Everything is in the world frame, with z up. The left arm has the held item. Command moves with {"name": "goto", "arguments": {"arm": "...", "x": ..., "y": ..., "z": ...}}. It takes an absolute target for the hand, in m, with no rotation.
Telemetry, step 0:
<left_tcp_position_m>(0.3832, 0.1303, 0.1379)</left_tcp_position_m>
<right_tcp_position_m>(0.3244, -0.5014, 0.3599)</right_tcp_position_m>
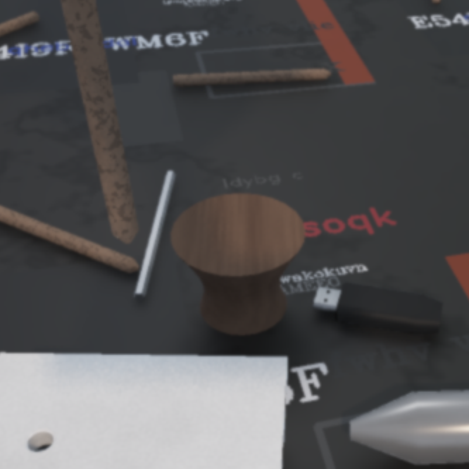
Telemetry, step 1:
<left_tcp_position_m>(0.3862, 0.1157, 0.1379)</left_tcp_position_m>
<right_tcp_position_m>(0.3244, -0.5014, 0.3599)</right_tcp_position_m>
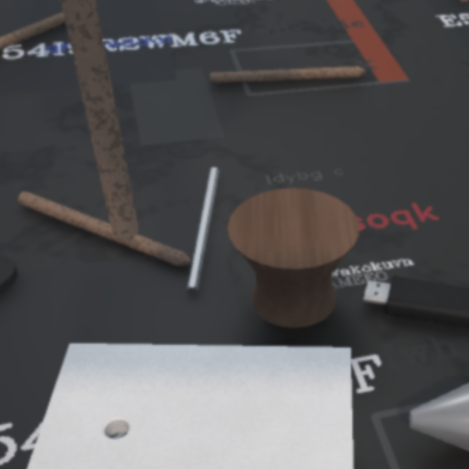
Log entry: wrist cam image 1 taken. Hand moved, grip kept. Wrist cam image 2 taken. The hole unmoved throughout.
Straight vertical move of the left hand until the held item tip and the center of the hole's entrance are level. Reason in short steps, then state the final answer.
Now at (0.3862, 0.1157, 0.1379)
Move by (0.0000, 0.0000, -0.0432)
x: 0.3862 + 0.0000 = 0.3862
y: 0.1157 + 0.0000 = 0.1157
z: 0.1379 - 0.0432 = 0.0947
=> {"name": "goto", "arguments": {"arm": "left", "x": 0.3862, "y": 0.1157, "z": 0.0947}}
